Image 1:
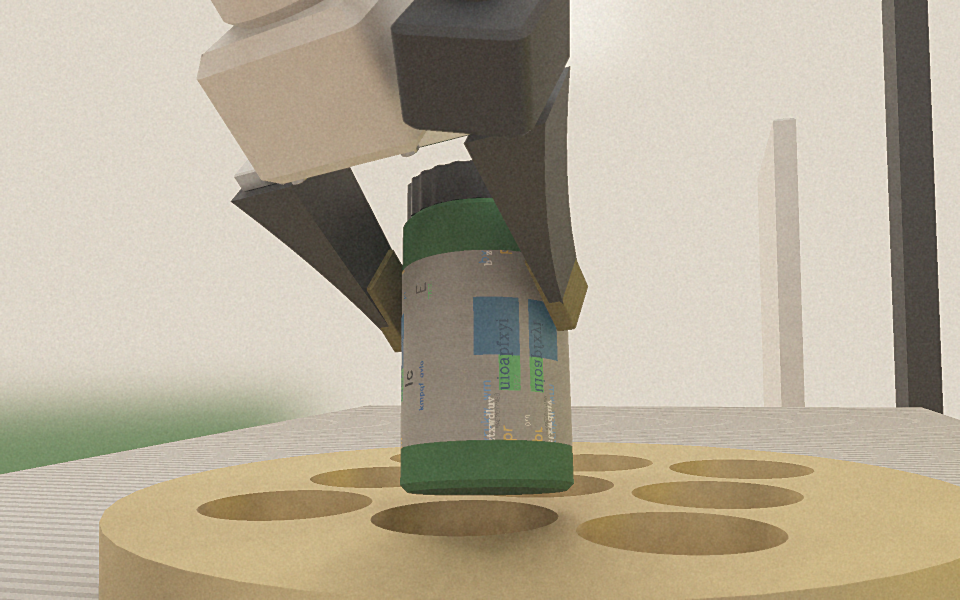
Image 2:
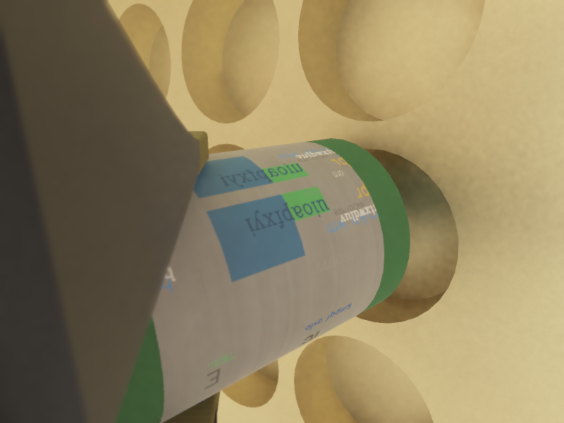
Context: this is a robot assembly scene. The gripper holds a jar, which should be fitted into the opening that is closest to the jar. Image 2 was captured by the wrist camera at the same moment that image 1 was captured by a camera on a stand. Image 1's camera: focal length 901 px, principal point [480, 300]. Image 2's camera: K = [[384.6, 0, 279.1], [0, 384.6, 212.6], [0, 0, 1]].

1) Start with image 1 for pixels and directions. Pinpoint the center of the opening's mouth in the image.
[464, 516]
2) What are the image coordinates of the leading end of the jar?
[487, 491]
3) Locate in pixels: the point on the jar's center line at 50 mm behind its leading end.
[484, 325]
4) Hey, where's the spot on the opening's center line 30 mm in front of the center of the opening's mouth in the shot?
[463, 412]
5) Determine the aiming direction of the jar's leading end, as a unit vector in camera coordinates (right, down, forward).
[0.01, 0.97, -0.26]
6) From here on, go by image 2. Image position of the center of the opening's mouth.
[365, 237]
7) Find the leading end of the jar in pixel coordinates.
[339, 223]
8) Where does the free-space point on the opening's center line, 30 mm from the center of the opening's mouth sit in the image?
[307, 262]
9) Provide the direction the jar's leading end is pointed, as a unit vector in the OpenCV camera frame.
[0.78, -0.21, 0.59]
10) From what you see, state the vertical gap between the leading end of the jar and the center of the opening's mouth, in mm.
6.5 mm
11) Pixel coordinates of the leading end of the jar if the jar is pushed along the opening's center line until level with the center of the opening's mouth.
[350, 219]
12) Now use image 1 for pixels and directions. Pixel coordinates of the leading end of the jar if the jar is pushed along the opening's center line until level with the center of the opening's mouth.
[487, 514]
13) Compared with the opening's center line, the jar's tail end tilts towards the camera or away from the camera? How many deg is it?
away, 12.2 deg
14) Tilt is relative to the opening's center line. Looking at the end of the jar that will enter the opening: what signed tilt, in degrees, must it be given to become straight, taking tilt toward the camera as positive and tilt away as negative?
-12.2°
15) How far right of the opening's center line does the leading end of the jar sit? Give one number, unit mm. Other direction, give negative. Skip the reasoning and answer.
6.6
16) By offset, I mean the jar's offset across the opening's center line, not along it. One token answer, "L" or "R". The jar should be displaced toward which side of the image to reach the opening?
L
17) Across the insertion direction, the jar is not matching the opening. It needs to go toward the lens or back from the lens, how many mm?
Toward the lens, 2.9 mm.
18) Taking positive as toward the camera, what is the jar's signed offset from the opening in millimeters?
-2.9 mm
